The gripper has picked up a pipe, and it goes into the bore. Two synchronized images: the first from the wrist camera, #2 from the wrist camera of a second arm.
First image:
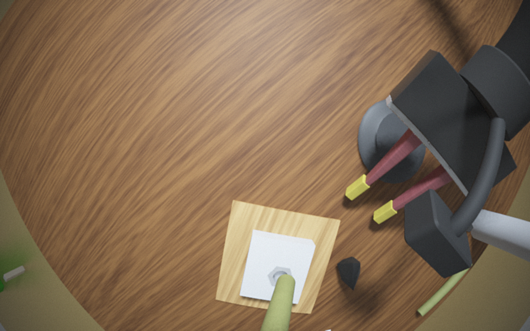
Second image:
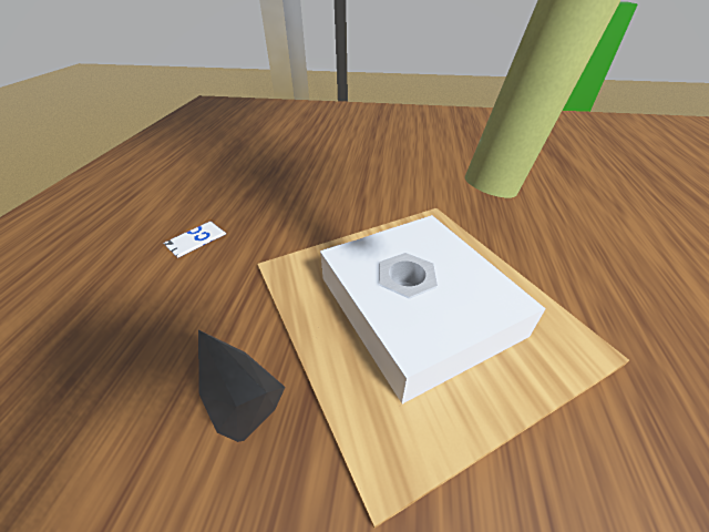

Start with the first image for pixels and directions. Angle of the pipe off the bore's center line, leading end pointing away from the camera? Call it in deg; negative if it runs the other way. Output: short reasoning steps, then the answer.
Leading end at [286, 282]
50 mm back along its center line: [277, 316]
If it were straight, that would be at [293, 320]
The difference has a component of 5.5 px towards the camera
At about 1.13 px/mm, that's 5.5 / 1.13 = 4.9 mm
Its tail end leans asin(4.9 / 50) = 6° that way, so its leading end points away from the camera
So: +6

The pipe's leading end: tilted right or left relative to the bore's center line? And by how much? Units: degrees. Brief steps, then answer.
Leading end at [286, 282]
50 mm back along its center line: [277, 316]
If it were straight, that would be at [293, 320]
The difference has a component of 14.7 px left
At about 1.61 px/mm, that's 14.7 / 1.61 = 9.1 mm
Its tail end leans asin(9.1 / 50) = 10° that way, so its leading end points right
So: right, 10°

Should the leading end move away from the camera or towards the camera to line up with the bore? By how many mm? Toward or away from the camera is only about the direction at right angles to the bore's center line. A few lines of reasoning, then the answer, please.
The first image: leading end at [286, 282], bore at [280, 277]
The second image: leading end at [490, 184], bore at [407, 273]
Let g be the gap along the axis, d the offset away from the first image's camera, and s the offset to the right in the first image
s ≈ 4.3 mm
In the first image it looks 5.1 mm out along the axis: 0.5 g + 0.86 d - 0.01 s = 5.1
In the second image it looks 28.8 mm out along the axis: 0.73 g + 0.34 d - 0.59 s = 28.8
Solving: g = 55.0 mm, d = -26.0 mm
So: away, 26.0 mm
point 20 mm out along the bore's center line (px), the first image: [282, 286]
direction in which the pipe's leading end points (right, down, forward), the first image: [0.18, 0.03, 0.98]
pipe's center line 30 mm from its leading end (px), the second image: [545, 68]
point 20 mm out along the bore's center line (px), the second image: [412, 237]
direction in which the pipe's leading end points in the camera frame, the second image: [-0.19, 0.77, 0.61]
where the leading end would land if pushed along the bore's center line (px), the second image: [454, 308]
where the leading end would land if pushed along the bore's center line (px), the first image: [280, 255]

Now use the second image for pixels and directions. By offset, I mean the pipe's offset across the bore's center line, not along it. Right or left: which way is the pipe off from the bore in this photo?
It's off to the right.

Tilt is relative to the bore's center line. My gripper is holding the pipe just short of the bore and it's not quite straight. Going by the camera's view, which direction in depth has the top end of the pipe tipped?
Away from the camera

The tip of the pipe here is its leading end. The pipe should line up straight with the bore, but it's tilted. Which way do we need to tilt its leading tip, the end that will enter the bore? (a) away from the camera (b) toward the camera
a

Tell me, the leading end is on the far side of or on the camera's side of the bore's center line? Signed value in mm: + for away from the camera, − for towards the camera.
-14.4
